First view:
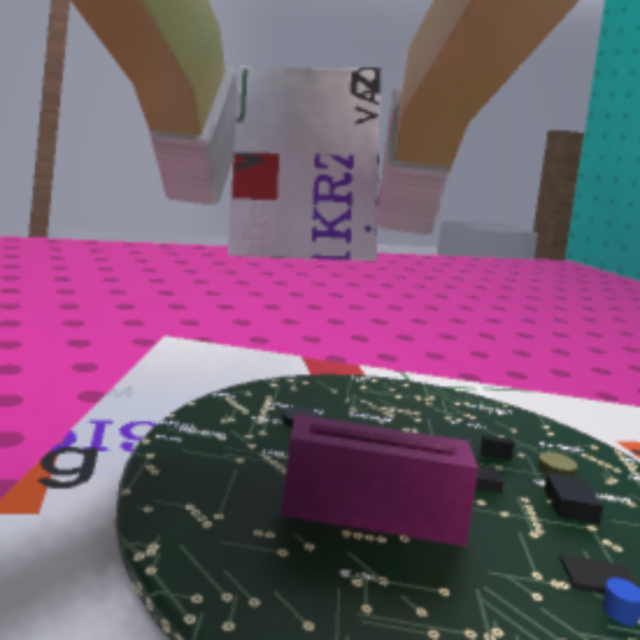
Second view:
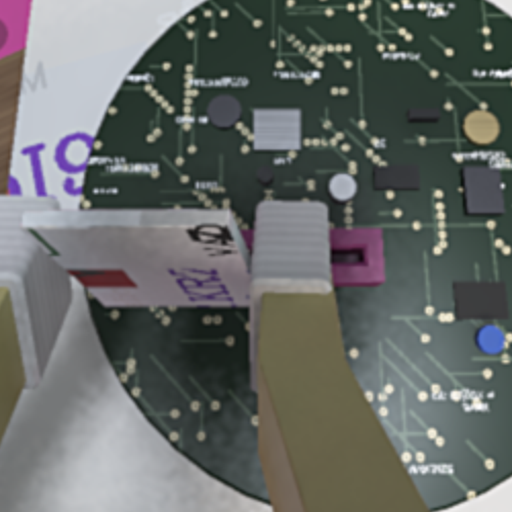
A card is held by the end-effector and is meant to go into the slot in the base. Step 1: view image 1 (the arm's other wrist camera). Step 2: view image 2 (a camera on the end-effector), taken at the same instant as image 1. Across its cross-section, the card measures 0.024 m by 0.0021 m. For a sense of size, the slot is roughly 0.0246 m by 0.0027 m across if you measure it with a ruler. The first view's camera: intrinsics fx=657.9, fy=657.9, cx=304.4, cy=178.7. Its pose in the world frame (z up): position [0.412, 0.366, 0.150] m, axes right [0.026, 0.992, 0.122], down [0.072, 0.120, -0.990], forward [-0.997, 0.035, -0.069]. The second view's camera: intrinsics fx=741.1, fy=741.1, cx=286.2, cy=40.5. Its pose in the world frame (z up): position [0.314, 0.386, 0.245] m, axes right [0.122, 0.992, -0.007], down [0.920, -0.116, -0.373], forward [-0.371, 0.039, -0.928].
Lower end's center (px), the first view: (301, 258)
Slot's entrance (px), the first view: (382, 439)
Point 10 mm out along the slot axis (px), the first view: (389, 384)
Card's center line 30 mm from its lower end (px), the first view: (309, 80)
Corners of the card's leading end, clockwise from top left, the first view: (227, 255), (376, 261), (376, 261), (230, 256)
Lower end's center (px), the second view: (185, 299)
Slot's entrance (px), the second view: (300, 255)
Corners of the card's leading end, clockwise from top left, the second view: (107, 291), (266, 292), (265, 307), (105, 306)
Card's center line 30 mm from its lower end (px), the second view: (128, 224)
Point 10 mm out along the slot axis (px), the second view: (300, 249)
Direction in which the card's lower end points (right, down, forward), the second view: [0.11, 0.57, 0.82]
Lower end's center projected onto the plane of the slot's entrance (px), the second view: (208, 307)
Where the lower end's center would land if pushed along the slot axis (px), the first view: (278, 448)
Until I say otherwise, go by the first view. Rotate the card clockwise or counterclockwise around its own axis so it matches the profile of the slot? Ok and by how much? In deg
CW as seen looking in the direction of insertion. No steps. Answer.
Counterclockwise, 2°
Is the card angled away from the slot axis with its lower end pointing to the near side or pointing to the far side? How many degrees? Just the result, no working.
Near side, 13°
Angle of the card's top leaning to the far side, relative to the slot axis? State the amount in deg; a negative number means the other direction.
13
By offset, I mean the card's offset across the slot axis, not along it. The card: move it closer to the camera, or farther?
Farther
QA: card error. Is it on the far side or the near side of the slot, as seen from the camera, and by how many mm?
Near side, 9.5 mm
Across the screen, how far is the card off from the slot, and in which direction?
17.3 mm to the left
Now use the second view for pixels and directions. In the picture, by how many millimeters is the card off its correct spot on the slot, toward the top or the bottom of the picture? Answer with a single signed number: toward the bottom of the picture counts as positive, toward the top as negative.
+9.4 mm
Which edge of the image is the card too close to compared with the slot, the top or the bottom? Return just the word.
bottom
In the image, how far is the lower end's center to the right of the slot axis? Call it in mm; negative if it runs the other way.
-17.3
